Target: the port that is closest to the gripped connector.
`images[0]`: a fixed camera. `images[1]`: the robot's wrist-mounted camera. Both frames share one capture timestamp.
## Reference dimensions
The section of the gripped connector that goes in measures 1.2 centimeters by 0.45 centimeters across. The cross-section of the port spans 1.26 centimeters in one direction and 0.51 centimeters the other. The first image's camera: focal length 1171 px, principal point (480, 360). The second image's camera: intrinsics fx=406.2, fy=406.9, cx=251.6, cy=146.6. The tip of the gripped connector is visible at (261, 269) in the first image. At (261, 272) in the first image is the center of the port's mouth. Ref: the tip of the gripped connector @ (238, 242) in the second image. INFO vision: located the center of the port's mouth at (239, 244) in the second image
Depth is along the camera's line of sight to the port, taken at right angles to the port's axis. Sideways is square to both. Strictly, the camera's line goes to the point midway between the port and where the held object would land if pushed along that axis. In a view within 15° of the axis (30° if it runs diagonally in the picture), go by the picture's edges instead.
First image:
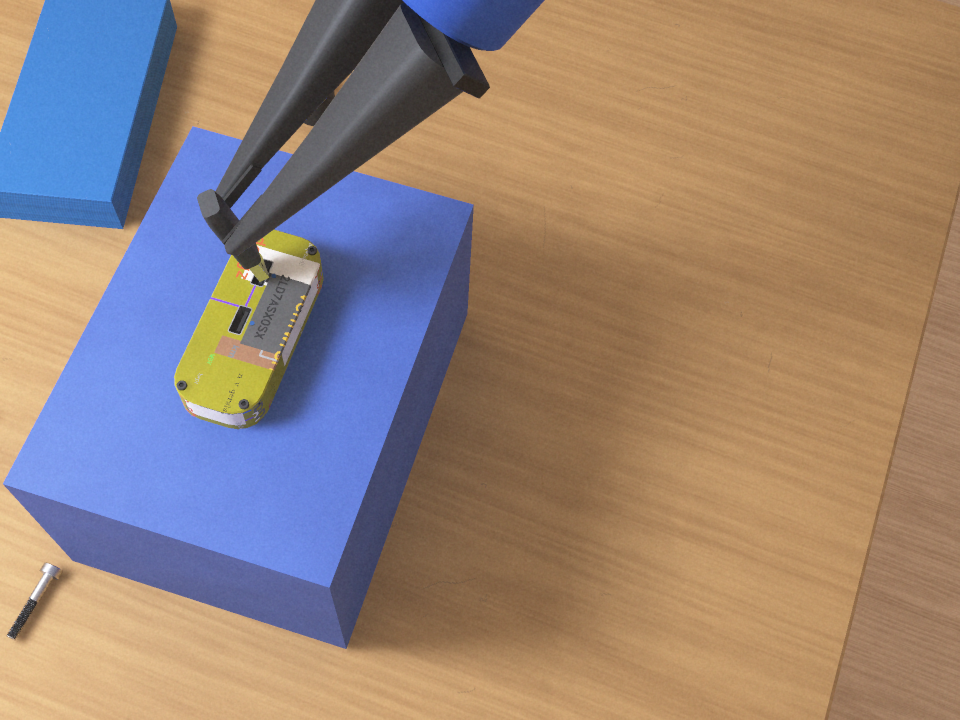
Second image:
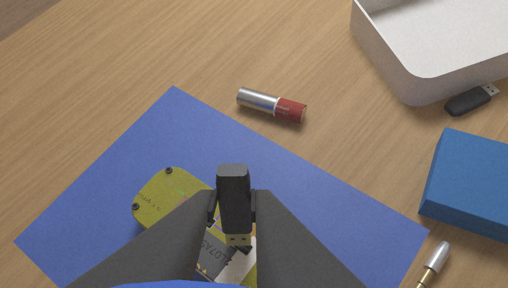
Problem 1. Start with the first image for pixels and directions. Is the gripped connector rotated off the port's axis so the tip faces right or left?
Right

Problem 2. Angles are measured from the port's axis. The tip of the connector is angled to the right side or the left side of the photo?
It is angled to the right side.

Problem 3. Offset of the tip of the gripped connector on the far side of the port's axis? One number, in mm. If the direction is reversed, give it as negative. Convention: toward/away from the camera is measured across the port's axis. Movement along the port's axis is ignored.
0.0

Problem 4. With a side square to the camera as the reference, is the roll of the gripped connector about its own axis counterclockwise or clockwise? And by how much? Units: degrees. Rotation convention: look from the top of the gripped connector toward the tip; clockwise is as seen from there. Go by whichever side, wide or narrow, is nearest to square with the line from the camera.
Clockwise, 16°

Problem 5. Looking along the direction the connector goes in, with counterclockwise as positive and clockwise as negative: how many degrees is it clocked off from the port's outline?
38°

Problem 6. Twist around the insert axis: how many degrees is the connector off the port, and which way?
38°, counterclockwise
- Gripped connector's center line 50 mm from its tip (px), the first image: (208, 204)
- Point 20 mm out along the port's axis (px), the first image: (255, 247)
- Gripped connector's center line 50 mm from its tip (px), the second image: (232, 170)
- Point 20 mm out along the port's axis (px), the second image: (233, 229)
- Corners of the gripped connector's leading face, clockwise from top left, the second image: (226, 238), (251, 237), (251, 245), (226, 246)
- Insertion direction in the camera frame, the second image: [0.11, 0.53, 0.84]
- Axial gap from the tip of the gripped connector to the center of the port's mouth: 2.9 mm
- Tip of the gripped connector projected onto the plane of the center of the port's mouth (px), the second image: (239, 244)
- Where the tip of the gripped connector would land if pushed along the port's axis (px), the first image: (262, 272)
